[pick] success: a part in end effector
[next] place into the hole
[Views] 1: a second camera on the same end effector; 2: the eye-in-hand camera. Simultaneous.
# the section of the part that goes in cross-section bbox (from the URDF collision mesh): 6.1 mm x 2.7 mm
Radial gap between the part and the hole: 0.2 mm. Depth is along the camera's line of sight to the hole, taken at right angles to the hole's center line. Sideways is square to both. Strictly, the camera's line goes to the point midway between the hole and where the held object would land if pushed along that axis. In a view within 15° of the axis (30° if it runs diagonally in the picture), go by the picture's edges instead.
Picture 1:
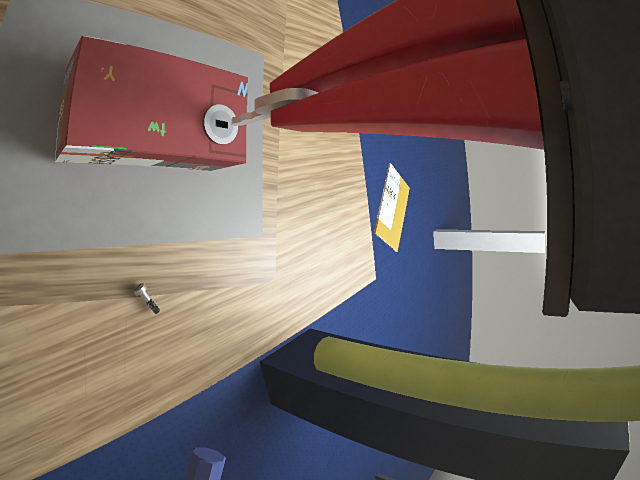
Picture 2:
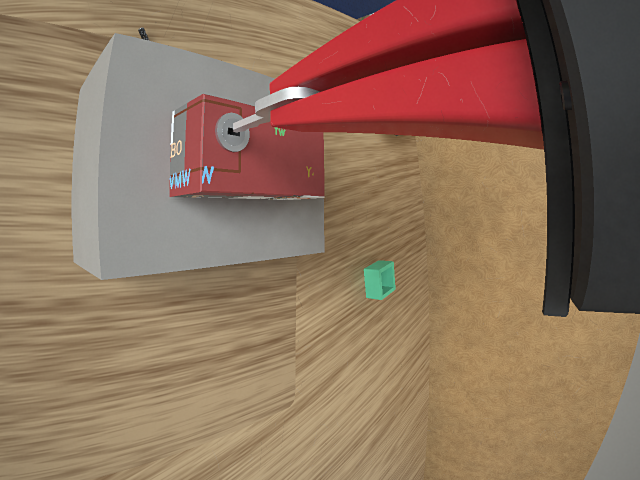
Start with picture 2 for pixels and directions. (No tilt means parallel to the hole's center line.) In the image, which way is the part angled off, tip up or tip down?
Tip down
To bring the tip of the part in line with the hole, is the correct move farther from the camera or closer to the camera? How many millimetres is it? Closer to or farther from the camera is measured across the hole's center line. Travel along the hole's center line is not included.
farther, 3 mm
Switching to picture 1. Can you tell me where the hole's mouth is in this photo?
(221, 124)
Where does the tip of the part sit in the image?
(233, 122)
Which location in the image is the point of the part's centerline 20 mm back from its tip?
(266, 112)
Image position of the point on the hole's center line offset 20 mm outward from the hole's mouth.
(252, 112)
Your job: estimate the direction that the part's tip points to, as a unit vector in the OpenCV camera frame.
[-0.77, -0.05, 0.64]
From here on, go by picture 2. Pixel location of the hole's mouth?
(233, 131)
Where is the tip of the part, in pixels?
(235, 129)
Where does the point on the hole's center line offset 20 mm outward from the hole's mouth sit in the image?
(264, 121)
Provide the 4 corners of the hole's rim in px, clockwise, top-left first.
(227, 127), (240, 129), (239, 136), (227, 134)
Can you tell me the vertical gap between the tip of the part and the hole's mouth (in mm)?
5 mm
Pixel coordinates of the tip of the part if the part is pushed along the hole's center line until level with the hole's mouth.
(228, 131)
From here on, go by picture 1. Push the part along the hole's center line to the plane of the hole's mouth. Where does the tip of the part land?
(226, 124)
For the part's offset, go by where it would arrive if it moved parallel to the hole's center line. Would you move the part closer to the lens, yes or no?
Yes
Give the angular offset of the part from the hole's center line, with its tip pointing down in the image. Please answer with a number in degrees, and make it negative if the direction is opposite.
-1.9
